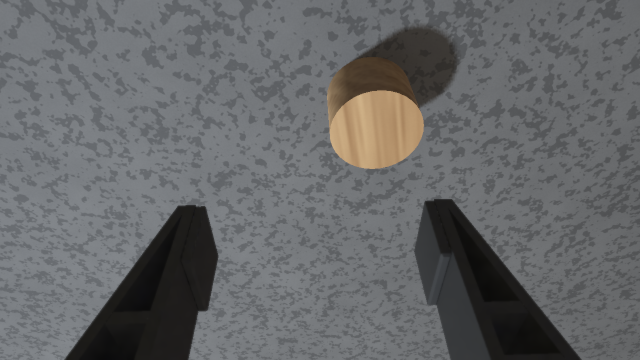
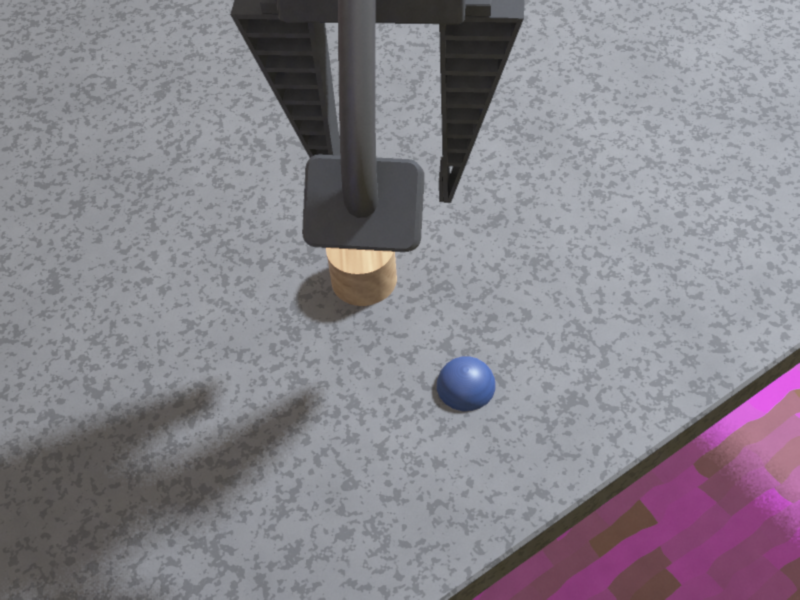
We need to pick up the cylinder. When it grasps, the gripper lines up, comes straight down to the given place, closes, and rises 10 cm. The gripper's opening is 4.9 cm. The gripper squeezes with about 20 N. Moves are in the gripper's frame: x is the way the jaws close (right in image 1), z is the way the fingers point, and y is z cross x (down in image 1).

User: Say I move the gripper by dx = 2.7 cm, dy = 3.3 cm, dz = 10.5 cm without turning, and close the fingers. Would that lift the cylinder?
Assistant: Yes.
